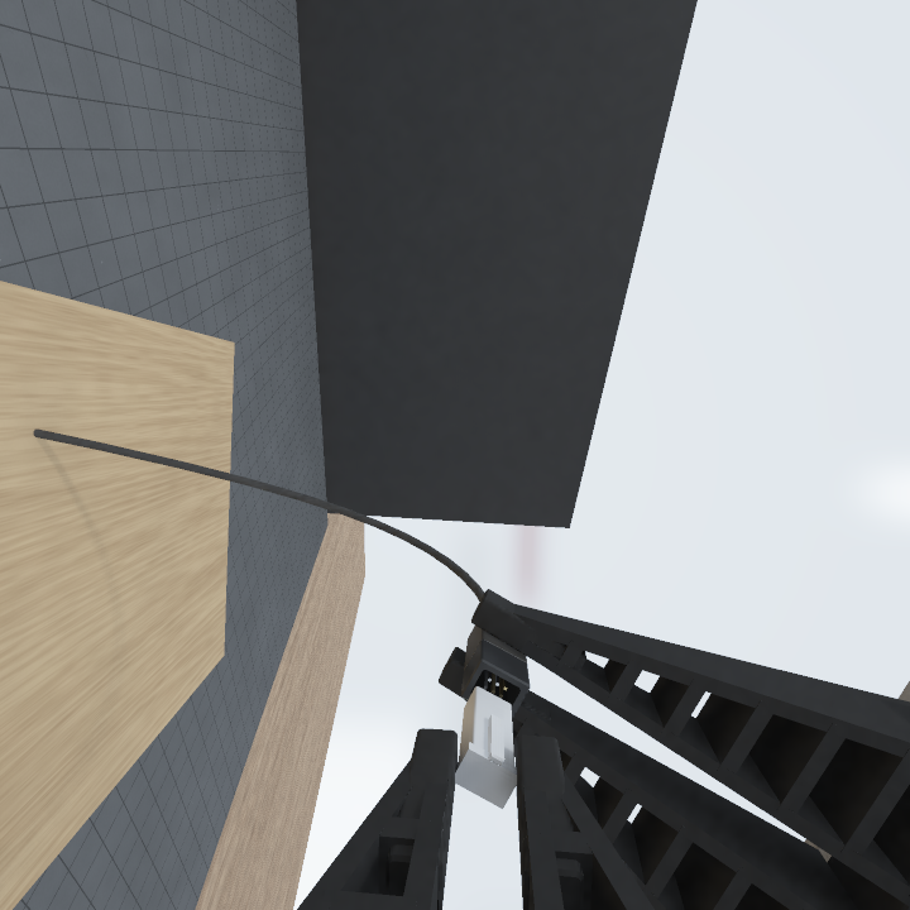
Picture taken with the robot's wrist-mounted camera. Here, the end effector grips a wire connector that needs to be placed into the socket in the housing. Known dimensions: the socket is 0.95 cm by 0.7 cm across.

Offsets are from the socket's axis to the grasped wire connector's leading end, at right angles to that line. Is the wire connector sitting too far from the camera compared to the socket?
Yes

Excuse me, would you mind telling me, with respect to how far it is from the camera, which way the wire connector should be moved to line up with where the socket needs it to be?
Nearer the camera

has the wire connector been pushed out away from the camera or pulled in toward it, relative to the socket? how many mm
pushed out away from the camera, 3.4 mm

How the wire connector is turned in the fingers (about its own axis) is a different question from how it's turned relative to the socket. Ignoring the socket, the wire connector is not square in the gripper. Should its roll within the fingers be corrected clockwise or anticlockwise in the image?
Anticlockwise

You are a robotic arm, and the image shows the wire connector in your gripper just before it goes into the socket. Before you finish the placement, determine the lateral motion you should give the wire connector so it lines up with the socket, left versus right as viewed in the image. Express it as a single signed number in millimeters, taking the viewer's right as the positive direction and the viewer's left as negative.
+1.7 mm

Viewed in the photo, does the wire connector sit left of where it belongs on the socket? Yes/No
Yes
